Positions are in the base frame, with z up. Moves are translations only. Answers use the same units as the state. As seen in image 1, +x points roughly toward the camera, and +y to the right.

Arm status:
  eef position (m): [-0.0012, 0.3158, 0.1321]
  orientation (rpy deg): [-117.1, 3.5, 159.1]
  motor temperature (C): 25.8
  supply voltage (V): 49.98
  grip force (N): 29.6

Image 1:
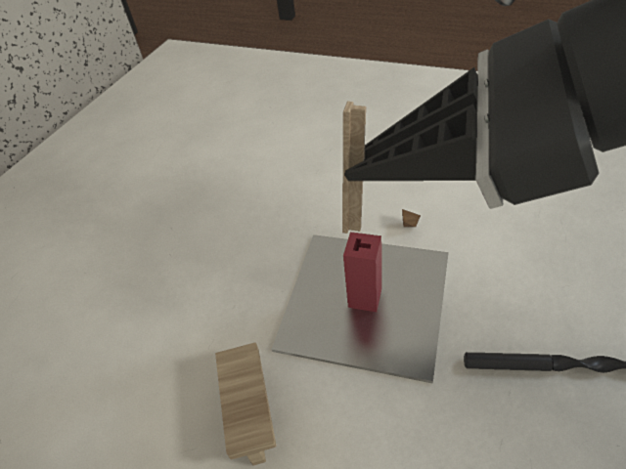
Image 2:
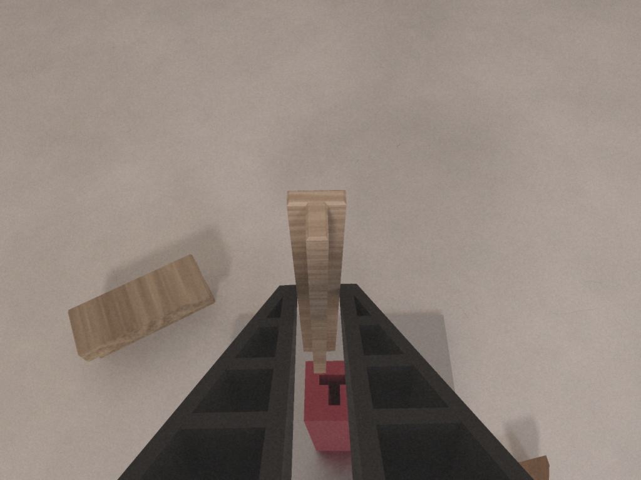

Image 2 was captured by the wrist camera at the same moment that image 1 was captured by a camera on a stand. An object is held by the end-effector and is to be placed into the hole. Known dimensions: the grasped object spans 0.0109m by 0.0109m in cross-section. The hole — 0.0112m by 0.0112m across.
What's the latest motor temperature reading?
25.8 C
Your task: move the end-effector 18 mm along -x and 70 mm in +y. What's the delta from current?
[-0.0180, 0.0700, 0.0000]
